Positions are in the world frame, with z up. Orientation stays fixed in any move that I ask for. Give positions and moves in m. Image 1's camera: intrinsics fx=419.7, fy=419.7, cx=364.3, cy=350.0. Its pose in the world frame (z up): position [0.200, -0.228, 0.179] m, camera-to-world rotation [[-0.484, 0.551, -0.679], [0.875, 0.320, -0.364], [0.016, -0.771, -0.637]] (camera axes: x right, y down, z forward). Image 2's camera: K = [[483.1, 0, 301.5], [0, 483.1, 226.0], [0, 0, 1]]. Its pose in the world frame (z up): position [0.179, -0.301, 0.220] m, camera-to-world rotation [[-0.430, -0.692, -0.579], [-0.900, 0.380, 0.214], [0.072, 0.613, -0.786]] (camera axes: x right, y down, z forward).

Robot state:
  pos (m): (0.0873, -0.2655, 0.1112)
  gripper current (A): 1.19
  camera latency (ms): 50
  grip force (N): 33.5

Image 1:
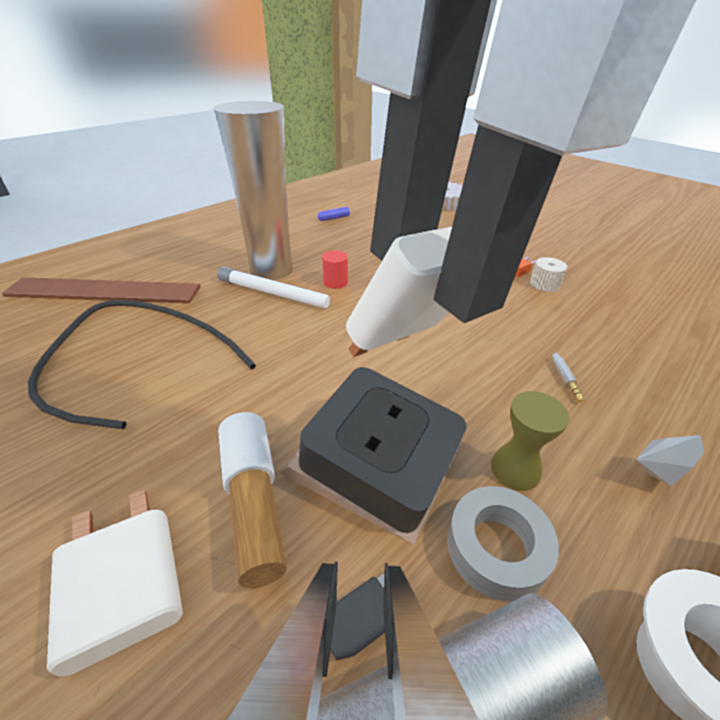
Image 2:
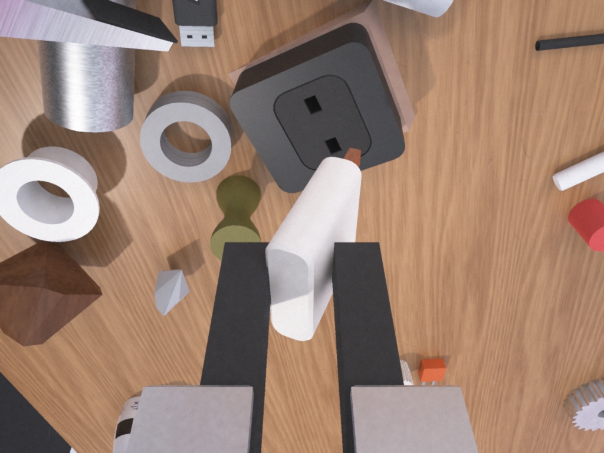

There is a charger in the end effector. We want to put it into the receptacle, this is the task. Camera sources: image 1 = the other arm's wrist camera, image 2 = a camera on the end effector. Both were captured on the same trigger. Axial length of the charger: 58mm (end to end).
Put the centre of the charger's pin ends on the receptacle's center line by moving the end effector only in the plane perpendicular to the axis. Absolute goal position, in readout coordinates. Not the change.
(0.0892, -0.2530, 0.1093)
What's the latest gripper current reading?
1.19 A
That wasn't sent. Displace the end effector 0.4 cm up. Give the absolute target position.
(0.0873, -0.2655, 0.1152)
